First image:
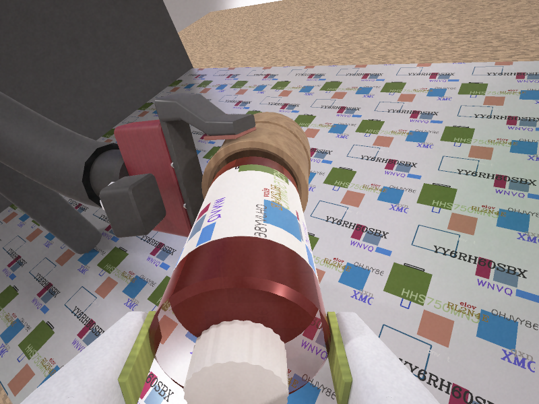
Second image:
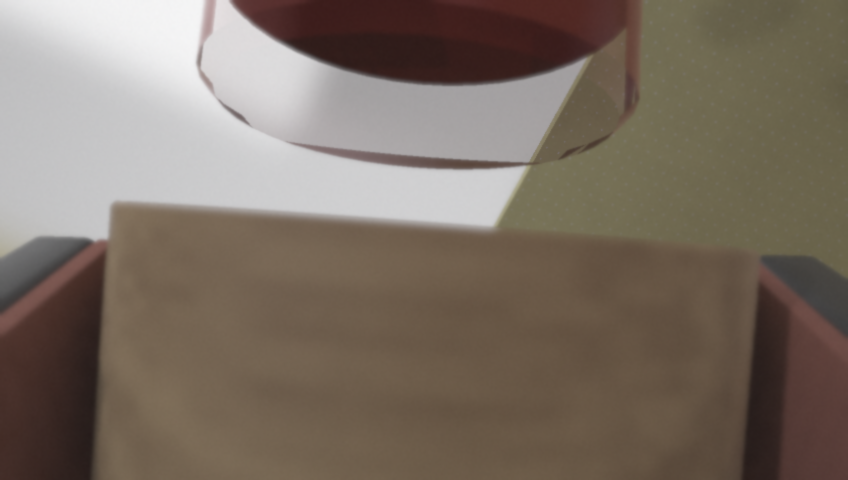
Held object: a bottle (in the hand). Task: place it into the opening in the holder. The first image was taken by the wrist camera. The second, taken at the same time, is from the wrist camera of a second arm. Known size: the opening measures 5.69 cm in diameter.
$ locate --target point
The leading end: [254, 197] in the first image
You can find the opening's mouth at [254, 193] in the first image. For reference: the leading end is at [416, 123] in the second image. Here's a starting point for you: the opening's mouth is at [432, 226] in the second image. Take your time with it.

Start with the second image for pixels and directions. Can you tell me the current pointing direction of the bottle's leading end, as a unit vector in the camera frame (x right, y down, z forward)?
[-0.08, 0.99, -0.11]
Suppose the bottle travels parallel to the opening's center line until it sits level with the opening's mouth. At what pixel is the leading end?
[408, 225]
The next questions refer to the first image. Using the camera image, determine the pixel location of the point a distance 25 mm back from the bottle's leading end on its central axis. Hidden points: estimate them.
[252, 218]
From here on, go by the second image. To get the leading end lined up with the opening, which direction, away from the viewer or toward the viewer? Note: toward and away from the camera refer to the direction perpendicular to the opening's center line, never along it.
Toward
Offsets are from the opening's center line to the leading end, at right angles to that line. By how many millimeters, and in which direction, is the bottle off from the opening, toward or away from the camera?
2.9 mm away from the camera
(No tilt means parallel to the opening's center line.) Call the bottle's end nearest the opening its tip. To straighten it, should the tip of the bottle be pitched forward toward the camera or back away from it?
The tip should be pitched back away from the camera.
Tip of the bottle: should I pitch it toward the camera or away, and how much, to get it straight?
Away, 7°
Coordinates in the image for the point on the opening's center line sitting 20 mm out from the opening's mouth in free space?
[445, 62]
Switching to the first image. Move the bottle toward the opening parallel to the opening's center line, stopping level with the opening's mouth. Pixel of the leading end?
[257, 188]
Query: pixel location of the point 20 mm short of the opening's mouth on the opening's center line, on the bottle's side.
[248, 208]
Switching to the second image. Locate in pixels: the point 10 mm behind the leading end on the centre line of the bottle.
[422, 48]
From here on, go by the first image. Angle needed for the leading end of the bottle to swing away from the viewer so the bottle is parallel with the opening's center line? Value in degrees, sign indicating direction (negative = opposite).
-4
